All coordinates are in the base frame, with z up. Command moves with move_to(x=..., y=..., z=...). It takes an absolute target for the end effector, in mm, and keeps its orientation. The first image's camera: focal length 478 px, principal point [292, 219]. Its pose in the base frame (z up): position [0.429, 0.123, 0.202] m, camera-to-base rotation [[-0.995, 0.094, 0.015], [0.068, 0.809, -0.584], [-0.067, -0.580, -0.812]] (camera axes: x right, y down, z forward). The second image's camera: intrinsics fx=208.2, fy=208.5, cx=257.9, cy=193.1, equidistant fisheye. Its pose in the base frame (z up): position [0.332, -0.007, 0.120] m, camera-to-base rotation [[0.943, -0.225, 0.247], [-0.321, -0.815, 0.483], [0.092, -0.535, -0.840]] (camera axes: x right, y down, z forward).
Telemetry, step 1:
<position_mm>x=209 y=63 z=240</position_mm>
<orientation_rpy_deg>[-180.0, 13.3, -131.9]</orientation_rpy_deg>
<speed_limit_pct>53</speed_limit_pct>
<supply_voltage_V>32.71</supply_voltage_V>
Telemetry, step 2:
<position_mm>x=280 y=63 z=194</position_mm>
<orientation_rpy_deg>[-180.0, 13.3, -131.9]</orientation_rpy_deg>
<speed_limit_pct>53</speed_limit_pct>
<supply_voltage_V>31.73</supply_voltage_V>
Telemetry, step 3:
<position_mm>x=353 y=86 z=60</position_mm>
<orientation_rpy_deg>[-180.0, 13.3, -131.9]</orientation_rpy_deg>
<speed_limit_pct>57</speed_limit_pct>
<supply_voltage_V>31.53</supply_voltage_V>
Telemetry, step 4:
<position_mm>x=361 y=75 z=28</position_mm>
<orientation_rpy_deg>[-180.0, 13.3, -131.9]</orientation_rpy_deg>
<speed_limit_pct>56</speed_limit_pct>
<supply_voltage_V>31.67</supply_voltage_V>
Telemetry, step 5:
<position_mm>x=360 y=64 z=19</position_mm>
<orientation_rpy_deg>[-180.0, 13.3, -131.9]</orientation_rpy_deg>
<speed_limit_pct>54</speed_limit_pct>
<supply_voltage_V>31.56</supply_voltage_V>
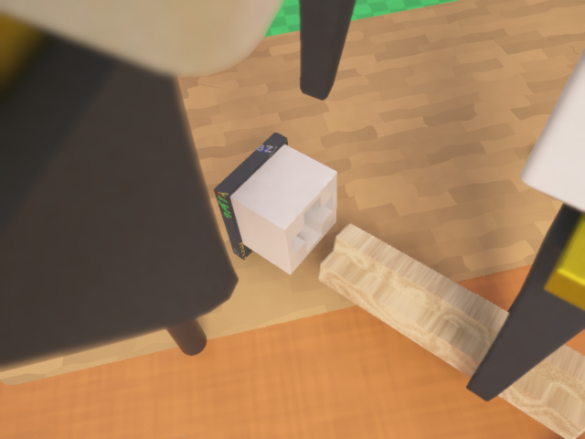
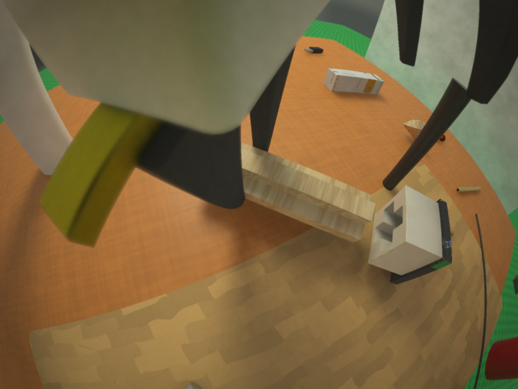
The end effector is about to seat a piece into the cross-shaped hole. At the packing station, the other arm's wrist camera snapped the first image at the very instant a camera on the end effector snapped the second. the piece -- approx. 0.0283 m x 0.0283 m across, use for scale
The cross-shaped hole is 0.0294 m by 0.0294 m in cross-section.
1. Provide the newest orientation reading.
[-180.0, 13.3, -131.9]

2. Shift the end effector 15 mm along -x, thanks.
move_to(x=345, y=64, z=19)
